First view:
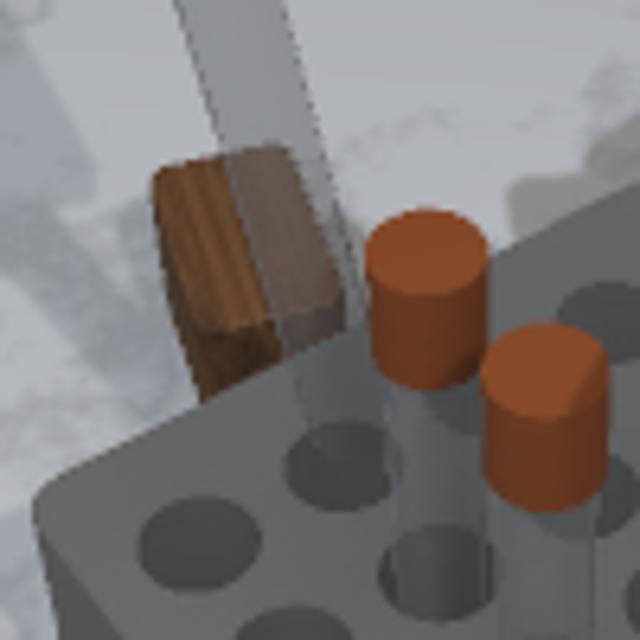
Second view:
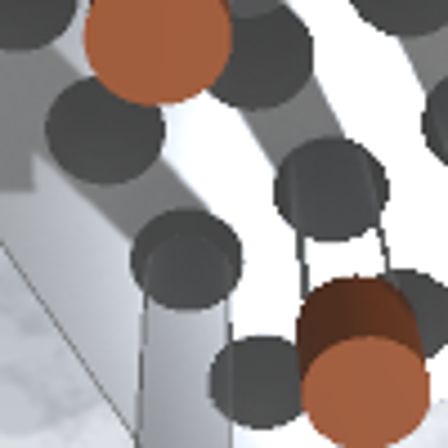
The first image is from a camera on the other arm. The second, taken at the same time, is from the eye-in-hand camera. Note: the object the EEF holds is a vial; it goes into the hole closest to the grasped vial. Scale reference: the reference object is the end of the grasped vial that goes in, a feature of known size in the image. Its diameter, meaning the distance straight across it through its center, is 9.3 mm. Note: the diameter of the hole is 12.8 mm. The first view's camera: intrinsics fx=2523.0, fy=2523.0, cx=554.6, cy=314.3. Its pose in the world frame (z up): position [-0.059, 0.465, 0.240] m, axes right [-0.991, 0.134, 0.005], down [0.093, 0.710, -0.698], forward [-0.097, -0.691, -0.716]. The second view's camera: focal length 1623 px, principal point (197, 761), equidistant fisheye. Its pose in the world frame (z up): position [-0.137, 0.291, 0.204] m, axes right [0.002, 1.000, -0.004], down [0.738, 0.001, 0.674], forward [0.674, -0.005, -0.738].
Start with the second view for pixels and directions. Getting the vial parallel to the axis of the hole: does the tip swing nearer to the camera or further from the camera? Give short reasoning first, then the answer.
If it were straight, the vial would be seen about 25° from end-on
It's seen about 33° from end-on
Its back end leans 33 - 25 = 8° further from the camera, so its tip points nearer to the camera
Answer: further
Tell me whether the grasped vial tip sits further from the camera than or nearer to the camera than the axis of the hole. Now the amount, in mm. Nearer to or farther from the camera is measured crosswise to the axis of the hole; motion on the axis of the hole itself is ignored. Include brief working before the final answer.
The second view: tip at (187, 267), hole at (187, 260)
The first view: tip at (356, 434), hole at (344, 465)
Let g be the gap along the axis, d the offset away from the second view's camera, and s the offset to the right in the second view
s ≈ 0.1 mm
In the second view it looks 0.7 mm out along the axis: 0.42 g + 0.91 d = 0.7
In the first view it looks 3.2 mm out along the axis: 0.66 g + 0.01 d - 0.75 s = 3.2
Solving: g = 5.0 mm, d = -1.5 mm
Answer: nearer, 1.5 mm
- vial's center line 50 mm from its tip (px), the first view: (251, 75)
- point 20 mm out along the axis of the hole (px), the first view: (333, 334)
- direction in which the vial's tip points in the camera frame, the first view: [0.13, 0.68, 0.72]
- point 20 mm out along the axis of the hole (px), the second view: (185, 343)
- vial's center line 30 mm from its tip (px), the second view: (184, 440)
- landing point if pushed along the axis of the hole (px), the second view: (188, 248)
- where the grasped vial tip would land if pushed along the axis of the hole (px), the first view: (358, 464)
